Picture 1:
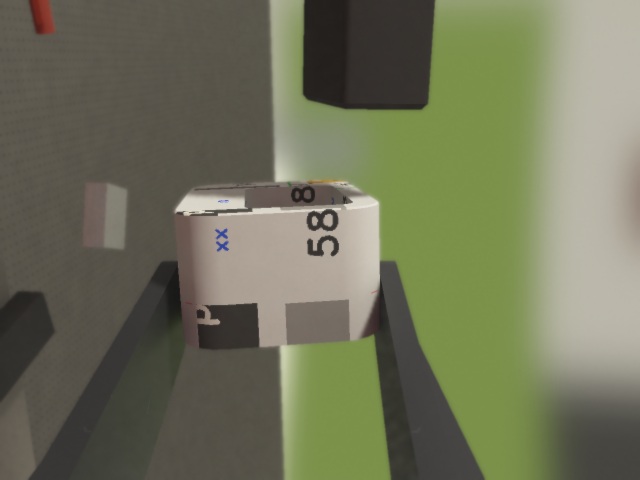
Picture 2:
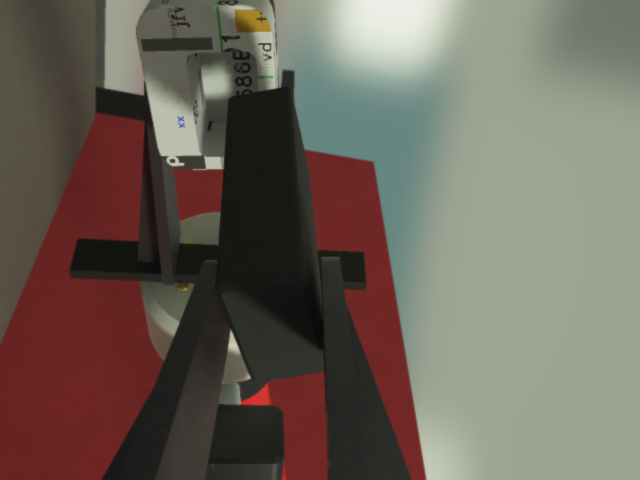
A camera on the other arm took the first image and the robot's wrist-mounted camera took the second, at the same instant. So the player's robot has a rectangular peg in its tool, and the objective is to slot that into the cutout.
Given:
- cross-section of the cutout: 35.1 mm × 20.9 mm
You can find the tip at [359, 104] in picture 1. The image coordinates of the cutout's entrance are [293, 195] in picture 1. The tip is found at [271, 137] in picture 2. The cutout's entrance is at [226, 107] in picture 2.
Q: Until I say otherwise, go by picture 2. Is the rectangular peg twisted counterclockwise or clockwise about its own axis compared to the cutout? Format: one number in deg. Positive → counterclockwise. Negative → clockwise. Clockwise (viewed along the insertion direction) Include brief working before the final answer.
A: Across its tip, its midline runs from [245, 142] to [296, 133]
Matched to the cutout, that would run from [244, 139] to [297, 136]
So it's rolled about 9° counterclockwise
Answer: +9

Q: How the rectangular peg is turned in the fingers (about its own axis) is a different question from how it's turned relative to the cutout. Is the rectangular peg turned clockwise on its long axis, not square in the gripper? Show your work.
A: Across its tip, its midline runs from [245, 142] to [296, 133]
Square in the fingers, that would run from [244, 139] to [297, 136]
So it's rolled about 8° counterclockwise
Answer: No

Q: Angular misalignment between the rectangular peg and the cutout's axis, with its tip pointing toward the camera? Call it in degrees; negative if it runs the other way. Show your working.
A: If it were straight, the rectangular peg would be seen about 29° from end-on
It's seen about 33° from end-on
Its rear end leans 33 - 29 = 4° away from the camera, so its tip points toward the camera
Answer: +4
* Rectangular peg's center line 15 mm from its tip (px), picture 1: [362, 28]
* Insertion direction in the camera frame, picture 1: [0.03, 0.98, 0.19]
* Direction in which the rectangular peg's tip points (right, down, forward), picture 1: [-0.02, 0.96, 0.26]
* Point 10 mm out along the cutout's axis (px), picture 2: [223, 122]
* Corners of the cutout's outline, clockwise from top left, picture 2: [184, 53], [255, 51], [263, 155], [199, 157]
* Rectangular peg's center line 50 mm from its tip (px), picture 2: [274, 257]
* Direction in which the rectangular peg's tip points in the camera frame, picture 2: [-0.07, -0.67, 0.74]
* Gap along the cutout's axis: 18.5 mm
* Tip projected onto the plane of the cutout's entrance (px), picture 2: [273, 109]
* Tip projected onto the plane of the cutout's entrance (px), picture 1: [361, 192]

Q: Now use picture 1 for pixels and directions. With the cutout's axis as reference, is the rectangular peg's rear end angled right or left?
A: Right

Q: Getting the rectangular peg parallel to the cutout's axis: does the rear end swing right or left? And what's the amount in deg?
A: Left, 3°
